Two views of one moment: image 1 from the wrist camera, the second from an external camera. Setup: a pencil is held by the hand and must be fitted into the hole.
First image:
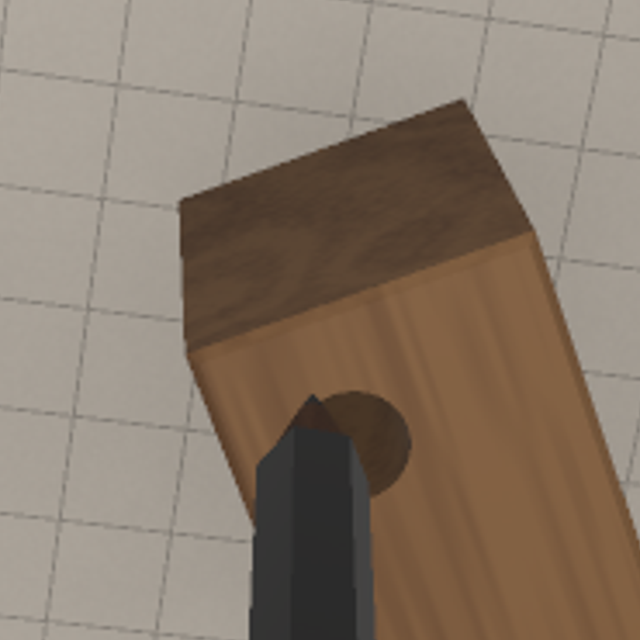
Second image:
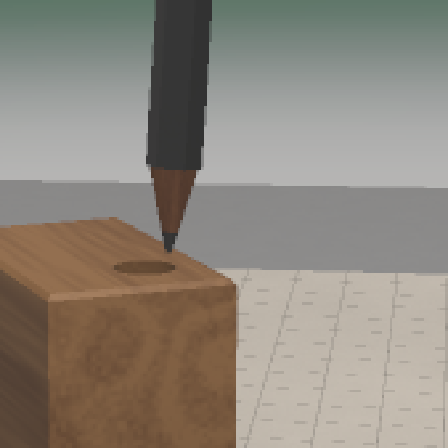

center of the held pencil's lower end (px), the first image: (312, 399)
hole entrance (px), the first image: (352, 446)
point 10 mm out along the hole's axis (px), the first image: (363, 495)
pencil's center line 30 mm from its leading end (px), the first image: (312, 589)
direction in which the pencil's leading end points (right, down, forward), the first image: [0.00, -0.39, 0.92]
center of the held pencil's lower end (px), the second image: (168, 253)
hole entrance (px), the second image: (144, 267)
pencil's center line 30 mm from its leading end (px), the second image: (180, 51)
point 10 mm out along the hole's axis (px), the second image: (144, 203)
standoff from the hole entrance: 3.5 mm
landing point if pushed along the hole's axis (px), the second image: (168, 275)
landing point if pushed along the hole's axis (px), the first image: (309, 384)

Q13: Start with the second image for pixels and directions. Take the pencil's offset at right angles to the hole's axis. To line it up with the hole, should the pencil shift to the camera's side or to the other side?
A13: the other side

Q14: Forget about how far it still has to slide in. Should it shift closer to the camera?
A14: No

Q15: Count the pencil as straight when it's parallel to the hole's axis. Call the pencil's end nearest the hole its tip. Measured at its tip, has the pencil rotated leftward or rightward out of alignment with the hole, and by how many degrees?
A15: Leftward, 3.6°

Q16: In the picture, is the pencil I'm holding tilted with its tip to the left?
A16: Yes

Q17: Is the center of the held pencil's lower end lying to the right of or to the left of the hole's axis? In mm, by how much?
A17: right, 3.6 mm

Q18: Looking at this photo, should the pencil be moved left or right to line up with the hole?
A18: It should be moved left.

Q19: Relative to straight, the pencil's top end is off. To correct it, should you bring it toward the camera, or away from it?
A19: toward

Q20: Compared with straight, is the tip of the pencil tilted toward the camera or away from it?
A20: The tip is tilted 4.4° toward the camera.

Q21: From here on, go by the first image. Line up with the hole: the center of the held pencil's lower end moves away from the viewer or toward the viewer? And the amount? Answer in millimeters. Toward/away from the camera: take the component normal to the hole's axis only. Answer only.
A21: away, 6.0 mm
